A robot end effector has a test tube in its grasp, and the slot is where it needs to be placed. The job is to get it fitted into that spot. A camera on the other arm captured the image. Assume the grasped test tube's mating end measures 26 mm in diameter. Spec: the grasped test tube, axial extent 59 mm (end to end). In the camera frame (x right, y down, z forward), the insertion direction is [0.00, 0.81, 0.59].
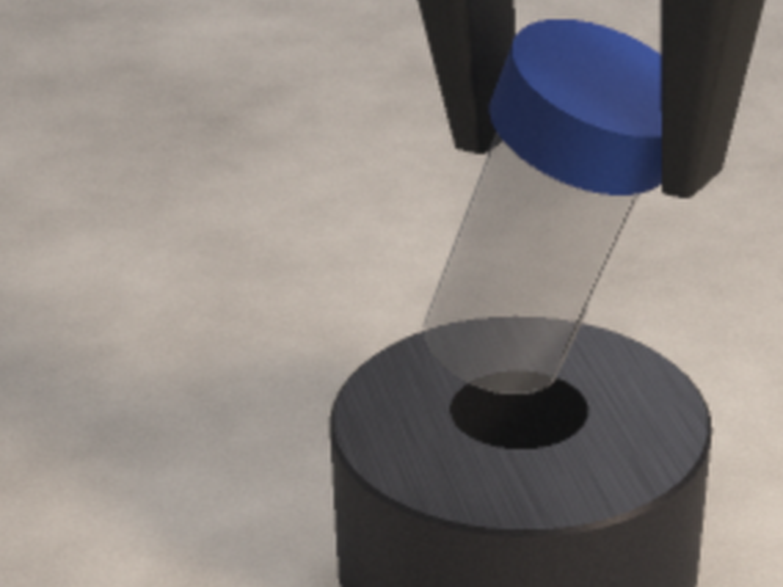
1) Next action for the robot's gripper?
Tilt the test tube's tail end 18° left and 7° away from the camera, pivoting on its bottom. Shift the test tube 5 mm right and 14 mm away from the camera. Then slide it straight in.
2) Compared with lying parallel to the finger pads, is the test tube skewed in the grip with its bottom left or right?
left
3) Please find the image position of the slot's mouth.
(519, 408)
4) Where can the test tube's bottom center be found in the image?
(490, 347)
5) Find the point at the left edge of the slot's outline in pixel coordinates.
(449, 408)
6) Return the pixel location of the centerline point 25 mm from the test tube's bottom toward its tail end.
(536, 240)
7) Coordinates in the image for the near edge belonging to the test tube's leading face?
(487, 389)
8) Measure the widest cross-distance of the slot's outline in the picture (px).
138 px
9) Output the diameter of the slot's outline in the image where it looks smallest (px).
78 px
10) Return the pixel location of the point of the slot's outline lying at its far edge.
(519, 370)
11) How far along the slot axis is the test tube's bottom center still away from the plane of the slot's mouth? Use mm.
23 mm
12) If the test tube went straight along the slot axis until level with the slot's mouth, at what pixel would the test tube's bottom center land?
(490, 451)
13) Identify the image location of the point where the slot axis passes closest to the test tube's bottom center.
(521, 307)
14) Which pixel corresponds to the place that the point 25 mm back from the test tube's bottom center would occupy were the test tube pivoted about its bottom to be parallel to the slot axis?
(491, 224)
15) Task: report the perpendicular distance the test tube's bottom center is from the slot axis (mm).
15 mm
